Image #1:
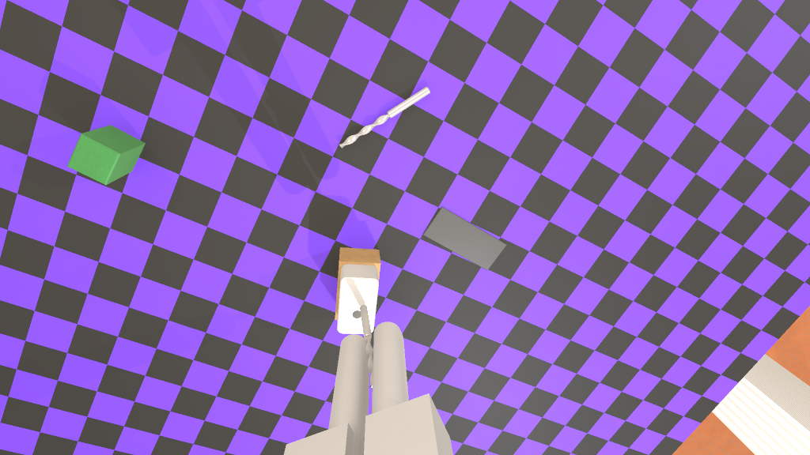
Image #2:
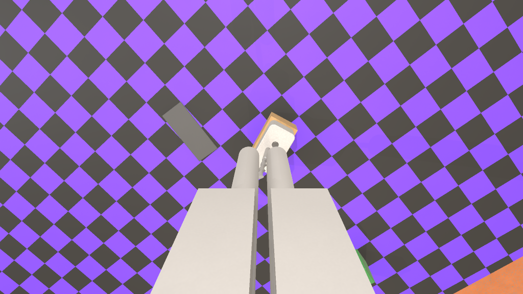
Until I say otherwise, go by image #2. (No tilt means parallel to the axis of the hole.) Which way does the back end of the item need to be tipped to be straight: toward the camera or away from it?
The back end needs to be tipped away from the camera.
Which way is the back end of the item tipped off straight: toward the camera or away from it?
The back end is tipped toward the camera.
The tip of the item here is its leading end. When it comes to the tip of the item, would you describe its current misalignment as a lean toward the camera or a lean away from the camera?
Away
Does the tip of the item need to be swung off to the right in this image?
No.
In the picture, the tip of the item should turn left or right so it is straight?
left
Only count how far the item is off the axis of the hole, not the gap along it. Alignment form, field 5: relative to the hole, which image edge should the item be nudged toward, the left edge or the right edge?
Right edge
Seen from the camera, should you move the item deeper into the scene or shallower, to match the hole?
Shallower
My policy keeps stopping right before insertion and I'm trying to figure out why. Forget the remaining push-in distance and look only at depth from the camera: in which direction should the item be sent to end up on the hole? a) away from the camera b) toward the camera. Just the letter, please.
b
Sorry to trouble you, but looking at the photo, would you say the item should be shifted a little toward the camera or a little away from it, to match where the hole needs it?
toward
